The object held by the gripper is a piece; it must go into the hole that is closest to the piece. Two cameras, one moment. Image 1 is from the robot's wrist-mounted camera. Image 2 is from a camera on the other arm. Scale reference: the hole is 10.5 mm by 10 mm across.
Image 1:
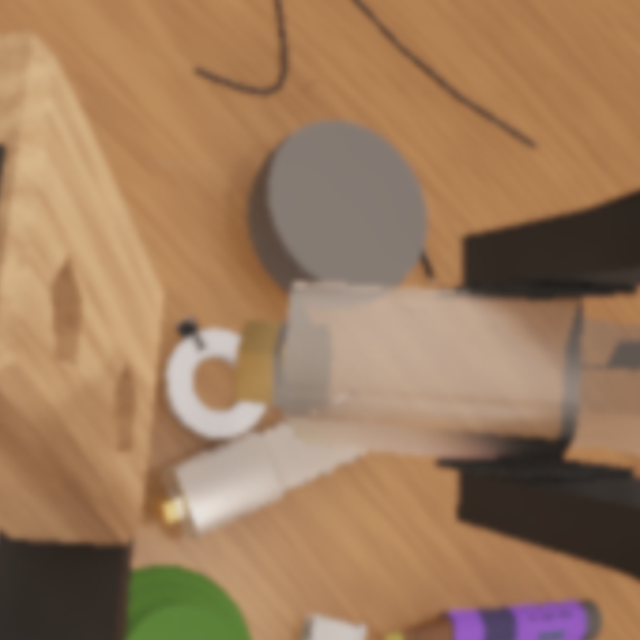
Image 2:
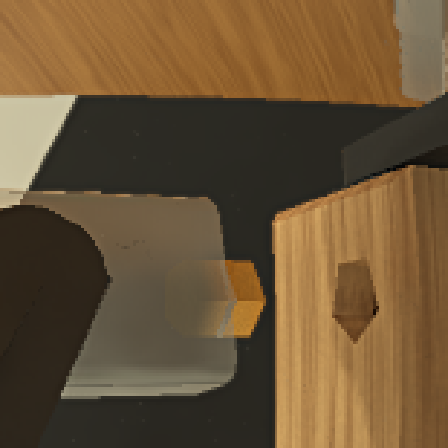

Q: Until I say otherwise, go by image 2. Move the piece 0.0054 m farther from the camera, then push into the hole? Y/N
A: No. That move goes the wrong way. Tilt the piece's back end 5° farther from the camera, pivoting on its leading end. Roll it 10° clockwise, as seen from its back end. Shift the piece 0.0054 m closer to the camera. Then push it straight in.
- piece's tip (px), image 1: (242, 364)
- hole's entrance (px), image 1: (125, 410)
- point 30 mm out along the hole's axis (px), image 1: (403, 412)
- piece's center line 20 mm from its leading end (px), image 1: (425, 376)
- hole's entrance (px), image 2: (354, 298)
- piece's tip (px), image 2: (246, 298)
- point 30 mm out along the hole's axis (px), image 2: (126, 291)
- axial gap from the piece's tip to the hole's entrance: 0.0124 m
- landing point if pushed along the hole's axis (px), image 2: (331, 301)
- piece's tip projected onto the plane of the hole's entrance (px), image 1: (130, 364)
